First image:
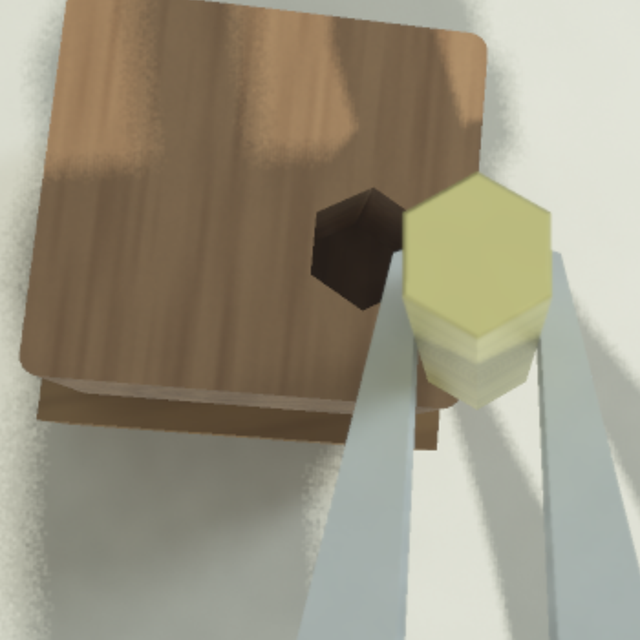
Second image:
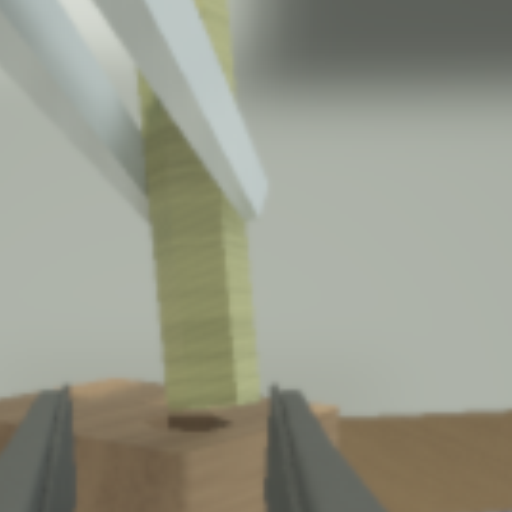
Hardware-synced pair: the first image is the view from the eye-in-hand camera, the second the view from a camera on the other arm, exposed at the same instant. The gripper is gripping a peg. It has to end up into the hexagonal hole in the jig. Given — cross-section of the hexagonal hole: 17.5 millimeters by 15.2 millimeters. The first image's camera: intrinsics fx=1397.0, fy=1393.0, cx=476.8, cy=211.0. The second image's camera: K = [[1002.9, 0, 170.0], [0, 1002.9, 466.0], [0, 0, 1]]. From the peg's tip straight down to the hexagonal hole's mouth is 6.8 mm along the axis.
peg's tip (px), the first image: [477, 353]
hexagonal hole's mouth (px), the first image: [368, 248]
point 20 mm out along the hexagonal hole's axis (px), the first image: [381, 226]
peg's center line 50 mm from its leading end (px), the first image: [477, 288]
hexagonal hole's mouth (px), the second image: [187, 422]
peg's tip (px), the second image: [214, 405]
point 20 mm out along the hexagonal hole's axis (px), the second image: [188, 311]
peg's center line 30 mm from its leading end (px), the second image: [197, 216]
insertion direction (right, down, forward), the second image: [-0.01, 0.97, 0.24]
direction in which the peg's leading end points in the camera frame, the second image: [0.09, 0.99, 0.10]
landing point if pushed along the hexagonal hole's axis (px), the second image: [213, 447]
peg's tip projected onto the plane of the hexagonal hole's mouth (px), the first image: [469, 357]
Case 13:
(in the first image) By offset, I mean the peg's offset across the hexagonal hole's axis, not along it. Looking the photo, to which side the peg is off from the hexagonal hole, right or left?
Right
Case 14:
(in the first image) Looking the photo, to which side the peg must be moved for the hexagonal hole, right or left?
Left
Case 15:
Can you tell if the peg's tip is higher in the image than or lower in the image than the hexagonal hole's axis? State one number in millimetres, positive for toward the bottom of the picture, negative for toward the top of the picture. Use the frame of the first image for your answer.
+15
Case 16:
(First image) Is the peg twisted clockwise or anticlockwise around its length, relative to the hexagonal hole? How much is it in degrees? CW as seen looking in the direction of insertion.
anticlockwise, 4°
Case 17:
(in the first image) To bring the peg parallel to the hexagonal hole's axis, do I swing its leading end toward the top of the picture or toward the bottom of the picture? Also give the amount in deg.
up, 4°
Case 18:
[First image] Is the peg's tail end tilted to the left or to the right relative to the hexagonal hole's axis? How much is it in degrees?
left, 9°
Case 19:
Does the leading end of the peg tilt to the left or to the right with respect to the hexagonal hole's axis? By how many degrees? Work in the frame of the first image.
right, 9°
